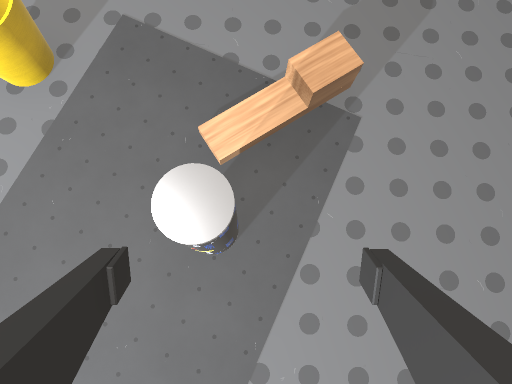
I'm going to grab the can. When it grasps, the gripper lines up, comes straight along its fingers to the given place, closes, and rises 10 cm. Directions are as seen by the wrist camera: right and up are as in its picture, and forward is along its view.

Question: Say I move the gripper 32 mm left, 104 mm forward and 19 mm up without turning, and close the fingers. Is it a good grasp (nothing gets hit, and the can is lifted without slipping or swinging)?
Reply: Yes

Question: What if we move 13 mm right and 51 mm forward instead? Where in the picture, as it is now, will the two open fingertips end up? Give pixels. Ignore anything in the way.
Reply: (190, 243) and (357, 244)

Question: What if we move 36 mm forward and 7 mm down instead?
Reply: (156, 263) and (338, 263)

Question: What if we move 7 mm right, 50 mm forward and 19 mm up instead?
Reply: (177, 207) and (345, 208)
